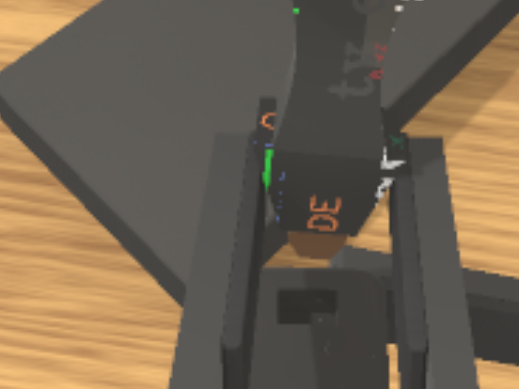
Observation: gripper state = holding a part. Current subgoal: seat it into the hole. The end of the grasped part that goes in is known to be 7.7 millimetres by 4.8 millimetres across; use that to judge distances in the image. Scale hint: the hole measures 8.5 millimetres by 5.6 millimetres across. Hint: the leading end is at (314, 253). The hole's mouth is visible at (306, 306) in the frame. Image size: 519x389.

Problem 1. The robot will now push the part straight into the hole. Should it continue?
No. Swing the part's back end 5° to the left and 17° nearer to the camera, pivoting on its leading end. Shift the part 1.0 mm to the left and 0.8 mm nearer to the camera. Then push it straight in.
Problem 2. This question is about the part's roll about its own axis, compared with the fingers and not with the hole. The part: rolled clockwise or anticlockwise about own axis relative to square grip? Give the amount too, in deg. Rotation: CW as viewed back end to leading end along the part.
anticlockwise, 1°
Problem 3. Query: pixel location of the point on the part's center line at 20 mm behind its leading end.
(330, 120)
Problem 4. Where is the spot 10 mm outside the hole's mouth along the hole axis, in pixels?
(306, 260)
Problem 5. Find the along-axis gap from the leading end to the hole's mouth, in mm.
10.5 mm
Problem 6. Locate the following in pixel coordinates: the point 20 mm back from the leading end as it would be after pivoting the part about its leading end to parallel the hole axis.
(315, 148)
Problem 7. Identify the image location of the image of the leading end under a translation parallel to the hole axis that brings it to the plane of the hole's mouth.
(314, 301)
